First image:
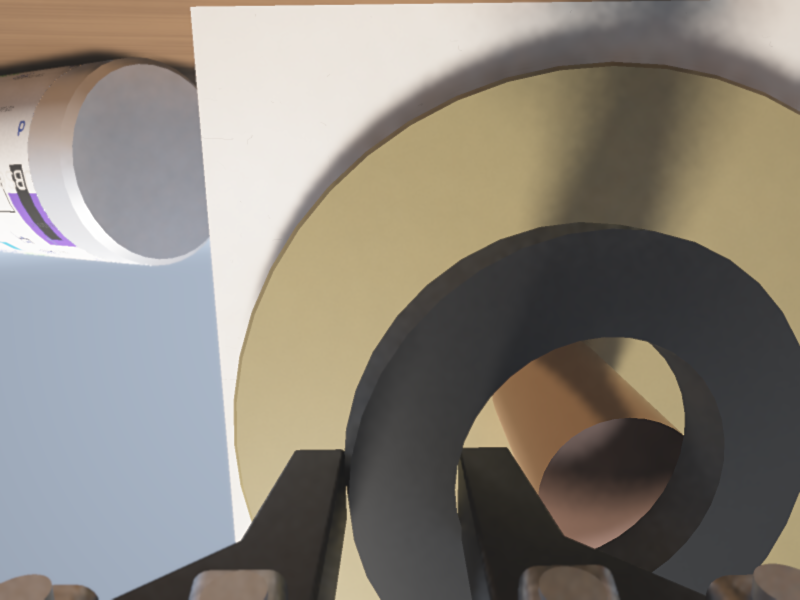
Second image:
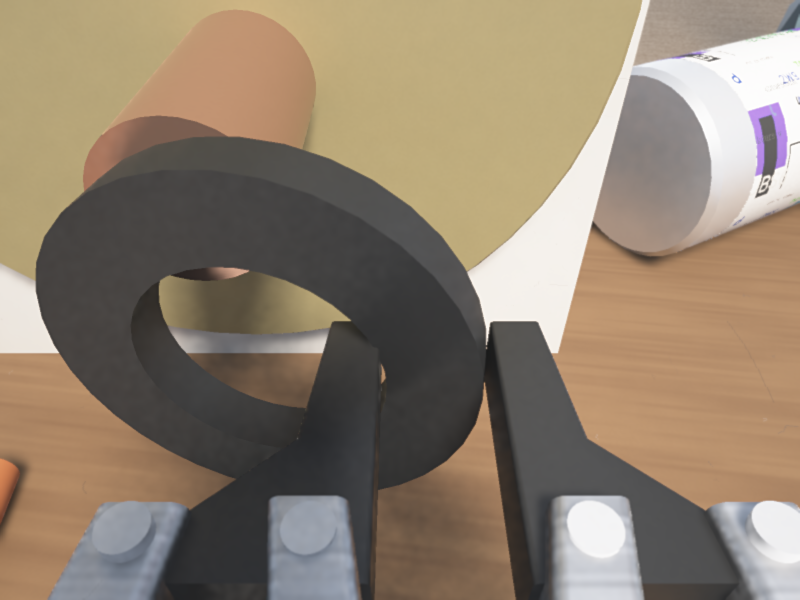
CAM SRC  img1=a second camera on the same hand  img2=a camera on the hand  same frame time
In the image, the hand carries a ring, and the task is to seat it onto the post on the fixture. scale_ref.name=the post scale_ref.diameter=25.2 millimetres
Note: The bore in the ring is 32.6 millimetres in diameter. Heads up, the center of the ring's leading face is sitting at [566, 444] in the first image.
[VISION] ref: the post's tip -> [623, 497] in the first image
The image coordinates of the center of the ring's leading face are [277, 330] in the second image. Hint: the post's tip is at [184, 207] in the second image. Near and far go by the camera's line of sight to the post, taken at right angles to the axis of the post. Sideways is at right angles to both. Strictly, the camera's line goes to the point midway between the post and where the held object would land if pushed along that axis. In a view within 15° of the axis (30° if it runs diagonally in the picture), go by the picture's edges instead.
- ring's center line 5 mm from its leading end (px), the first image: [584, 464]
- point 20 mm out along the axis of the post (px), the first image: [690, 595]
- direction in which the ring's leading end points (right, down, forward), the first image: [-0.17, -0.22, 0.96]
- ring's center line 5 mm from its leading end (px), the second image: [264, 357]
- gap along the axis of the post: 9.4 mm
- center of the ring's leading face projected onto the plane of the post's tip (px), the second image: [287, 284]
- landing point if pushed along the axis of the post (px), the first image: [547, 413]
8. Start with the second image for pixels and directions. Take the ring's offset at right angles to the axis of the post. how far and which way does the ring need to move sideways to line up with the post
16.3 mm left
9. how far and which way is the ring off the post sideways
16.3 mm right
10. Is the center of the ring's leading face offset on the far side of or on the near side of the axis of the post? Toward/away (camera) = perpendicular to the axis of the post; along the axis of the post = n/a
far side
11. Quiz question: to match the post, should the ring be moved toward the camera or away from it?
Toward it
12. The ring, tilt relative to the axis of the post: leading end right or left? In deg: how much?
right, 9°
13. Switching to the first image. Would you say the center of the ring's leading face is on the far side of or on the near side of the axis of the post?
near side
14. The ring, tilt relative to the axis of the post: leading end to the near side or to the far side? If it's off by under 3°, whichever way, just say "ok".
near side
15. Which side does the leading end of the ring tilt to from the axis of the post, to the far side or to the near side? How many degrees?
near side, 5°
